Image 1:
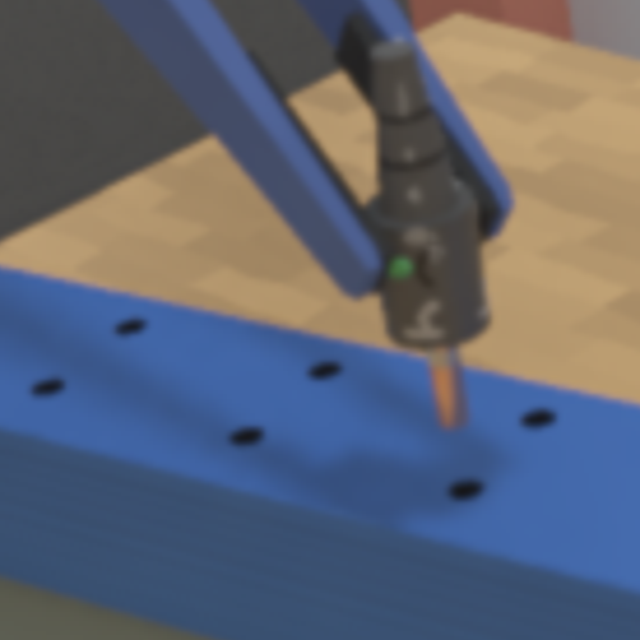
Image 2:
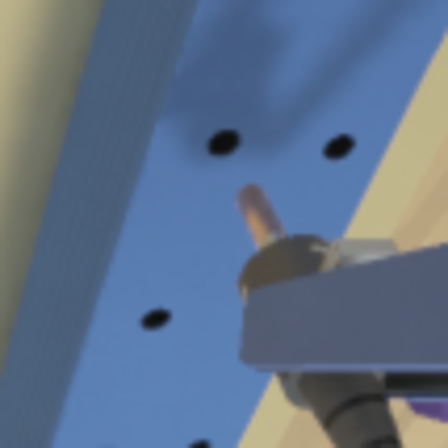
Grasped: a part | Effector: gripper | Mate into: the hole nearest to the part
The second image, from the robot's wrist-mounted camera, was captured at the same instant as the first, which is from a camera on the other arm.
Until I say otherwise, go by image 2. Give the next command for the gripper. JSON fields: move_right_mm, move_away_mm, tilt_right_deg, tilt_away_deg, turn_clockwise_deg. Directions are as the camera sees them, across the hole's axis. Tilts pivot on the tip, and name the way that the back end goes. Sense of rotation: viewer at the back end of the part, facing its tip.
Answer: {"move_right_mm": 0.0, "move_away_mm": 0.0, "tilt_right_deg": 0, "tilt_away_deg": 0, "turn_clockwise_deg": 0}
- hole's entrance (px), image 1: (466, 489)
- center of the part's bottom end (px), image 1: (454, 422)
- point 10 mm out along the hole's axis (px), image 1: (453, 415)
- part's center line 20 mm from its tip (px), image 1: (428, 262)
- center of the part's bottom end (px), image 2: (249, 194)
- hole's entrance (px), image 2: (223, 143)
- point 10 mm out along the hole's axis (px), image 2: (251, 199)
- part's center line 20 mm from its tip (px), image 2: (311, 323)
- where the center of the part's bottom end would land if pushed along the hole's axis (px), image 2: (223, 143)
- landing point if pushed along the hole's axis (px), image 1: (466, 489)
